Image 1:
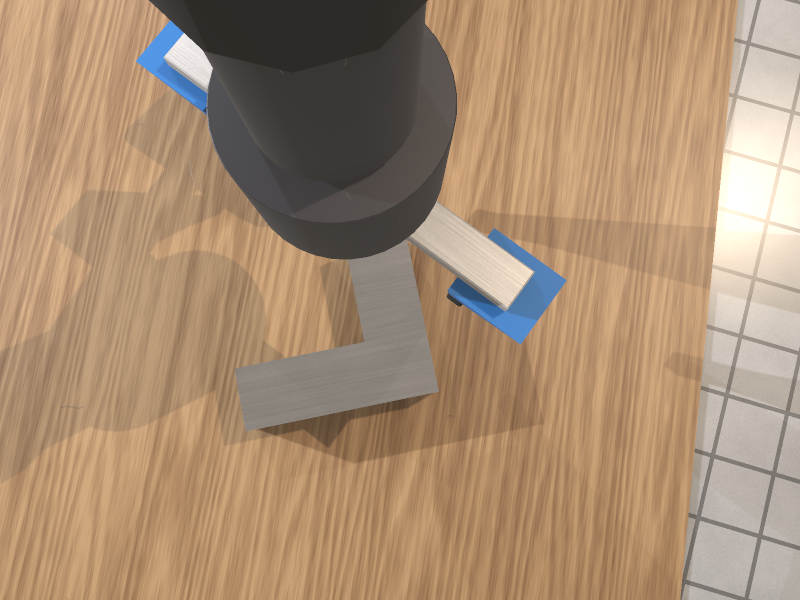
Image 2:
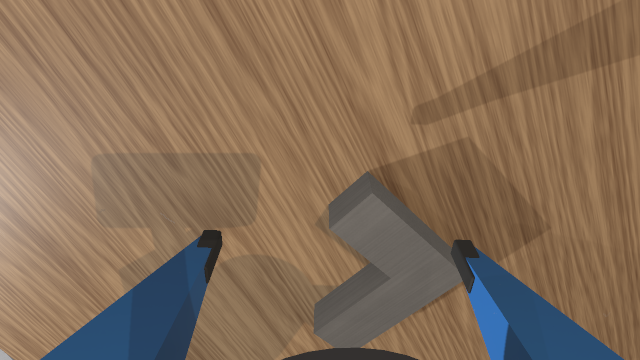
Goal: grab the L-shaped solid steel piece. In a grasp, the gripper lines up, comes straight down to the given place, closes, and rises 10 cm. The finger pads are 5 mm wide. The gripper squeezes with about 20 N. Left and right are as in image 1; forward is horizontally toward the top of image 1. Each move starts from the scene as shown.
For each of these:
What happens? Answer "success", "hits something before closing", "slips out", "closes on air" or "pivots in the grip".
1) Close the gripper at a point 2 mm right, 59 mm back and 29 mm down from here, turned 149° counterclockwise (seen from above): success
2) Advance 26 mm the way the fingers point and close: slips out
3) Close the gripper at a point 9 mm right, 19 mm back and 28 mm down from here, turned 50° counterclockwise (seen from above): success
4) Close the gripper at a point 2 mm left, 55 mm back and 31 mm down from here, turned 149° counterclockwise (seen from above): success
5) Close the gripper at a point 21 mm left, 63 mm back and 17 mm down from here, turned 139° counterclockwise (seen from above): closes on air
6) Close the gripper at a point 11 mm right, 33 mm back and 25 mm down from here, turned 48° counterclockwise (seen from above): success
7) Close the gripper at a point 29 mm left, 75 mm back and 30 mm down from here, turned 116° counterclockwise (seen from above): pivots in the grip
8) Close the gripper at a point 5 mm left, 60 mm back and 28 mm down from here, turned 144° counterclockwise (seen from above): success
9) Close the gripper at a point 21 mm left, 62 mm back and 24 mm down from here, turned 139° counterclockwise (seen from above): success
